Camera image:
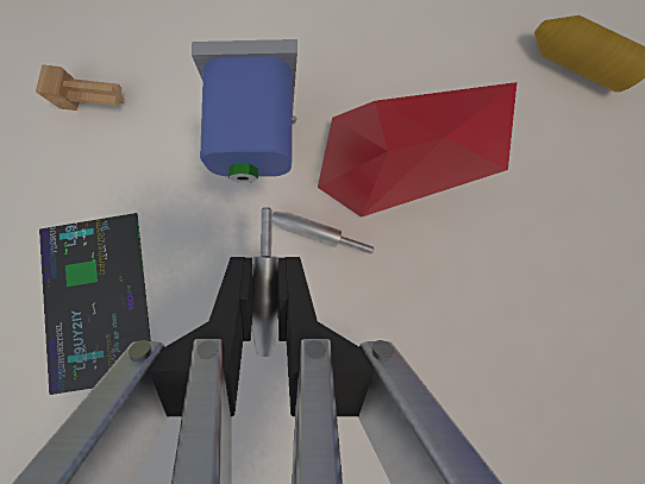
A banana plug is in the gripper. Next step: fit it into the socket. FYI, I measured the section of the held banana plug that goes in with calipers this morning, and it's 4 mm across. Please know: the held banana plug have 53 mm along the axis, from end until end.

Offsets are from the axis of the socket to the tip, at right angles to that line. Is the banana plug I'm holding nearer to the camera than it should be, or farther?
It's farther than it should be.
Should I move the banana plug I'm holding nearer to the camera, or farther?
I should move it nearer.
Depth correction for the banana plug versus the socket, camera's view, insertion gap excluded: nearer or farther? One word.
nearer
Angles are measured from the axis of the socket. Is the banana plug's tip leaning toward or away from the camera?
It's leaning toward the camera.
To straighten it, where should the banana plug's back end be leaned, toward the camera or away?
It should be leaned toward the camera.
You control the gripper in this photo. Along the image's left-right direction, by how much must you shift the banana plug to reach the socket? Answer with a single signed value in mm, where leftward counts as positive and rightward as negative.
+8.7 mm
